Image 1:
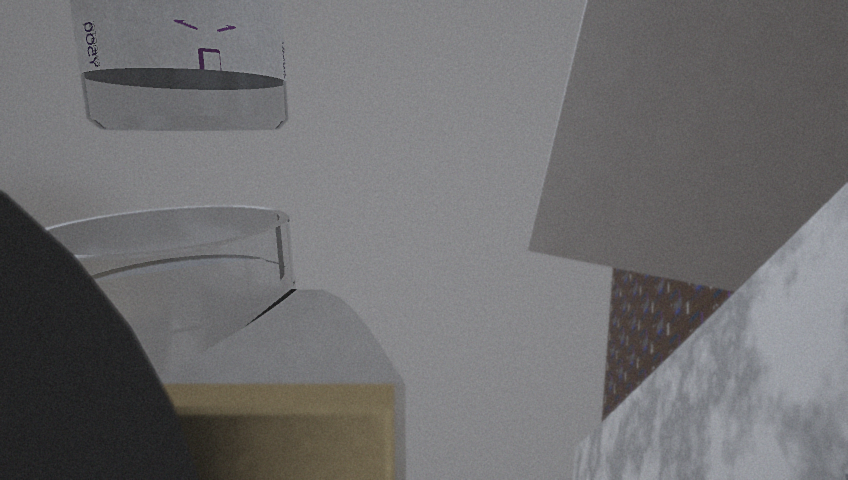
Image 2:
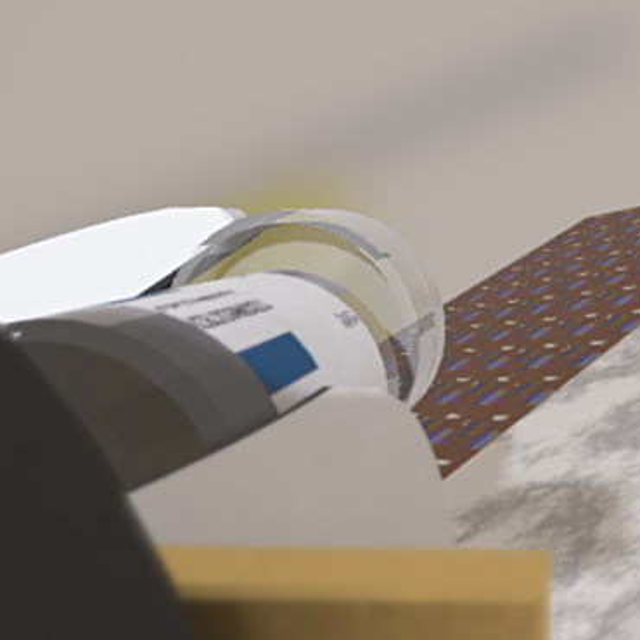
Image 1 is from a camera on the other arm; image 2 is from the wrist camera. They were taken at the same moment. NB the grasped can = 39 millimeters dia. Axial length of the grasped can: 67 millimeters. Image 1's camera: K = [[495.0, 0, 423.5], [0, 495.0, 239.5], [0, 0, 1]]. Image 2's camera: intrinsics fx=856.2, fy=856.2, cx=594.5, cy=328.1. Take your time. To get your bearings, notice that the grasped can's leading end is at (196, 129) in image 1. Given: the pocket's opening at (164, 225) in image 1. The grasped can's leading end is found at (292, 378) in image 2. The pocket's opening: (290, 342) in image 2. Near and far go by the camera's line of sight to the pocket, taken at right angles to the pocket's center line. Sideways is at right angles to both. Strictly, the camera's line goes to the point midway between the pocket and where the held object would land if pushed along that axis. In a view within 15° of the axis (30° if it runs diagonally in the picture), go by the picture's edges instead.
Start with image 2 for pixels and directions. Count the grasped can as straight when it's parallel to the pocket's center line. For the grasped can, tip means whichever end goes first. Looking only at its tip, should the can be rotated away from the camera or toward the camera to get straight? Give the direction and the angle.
Toward the camera, 2°

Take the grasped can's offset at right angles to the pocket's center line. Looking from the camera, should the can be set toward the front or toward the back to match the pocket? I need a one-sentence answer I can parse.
It should be set toward the back.

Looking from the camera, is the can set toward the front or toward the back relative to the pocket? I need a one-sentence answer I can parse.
It is set toward the front.

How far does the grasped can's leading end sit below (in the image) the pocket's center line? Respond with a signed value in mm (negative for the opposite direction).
6.2

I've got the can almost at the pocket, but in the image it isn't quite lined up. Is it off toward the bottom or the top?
bottom
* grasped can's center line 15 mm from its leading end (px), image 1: (188, 56)
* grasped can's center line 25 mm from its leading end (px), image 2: (231, 412)
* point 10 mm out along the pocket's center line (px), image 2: (269, 351)
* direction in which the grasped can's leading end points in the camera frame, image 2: [0.01, -0.14, 0.99]
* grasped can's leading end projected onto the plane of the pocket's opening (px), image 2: (331, 357)
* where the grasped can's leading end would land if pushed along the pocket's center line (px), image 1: (207, 219)
